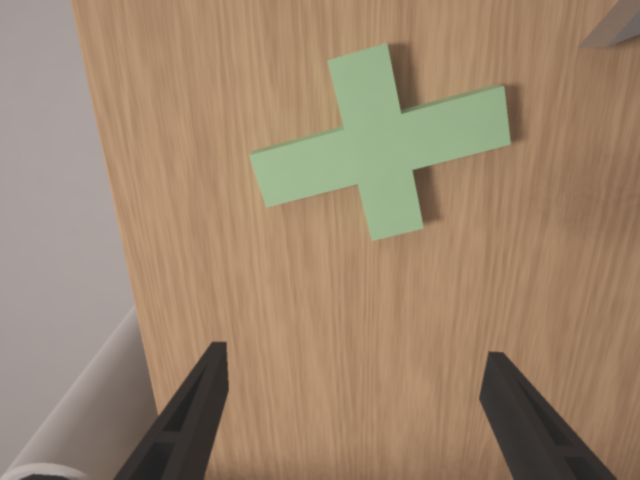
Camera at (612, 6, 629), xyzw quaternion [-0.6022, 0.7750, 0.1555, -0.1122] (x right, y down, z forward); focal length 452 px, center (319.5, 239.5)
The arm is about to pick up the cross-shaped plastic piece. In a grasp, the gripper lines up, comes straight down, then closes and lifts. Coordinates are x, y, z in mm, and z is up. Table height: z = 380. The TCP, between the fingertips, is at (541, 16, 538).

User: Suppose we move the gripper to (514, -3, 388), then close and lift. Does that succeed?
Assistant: Yes.

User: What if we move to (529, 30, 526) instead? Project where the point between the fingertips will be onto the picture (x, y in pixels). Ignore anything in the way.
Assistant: (314, 386)

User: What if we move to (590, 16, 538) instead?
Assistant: (303, 182)

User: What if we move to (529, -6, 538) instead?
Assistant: (452, 391)

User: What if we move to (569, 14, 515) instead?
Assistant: (336, 231)

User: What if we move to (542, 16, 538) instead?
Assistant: (354, 365)

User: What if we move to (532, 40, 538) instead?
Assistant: (272, 414)
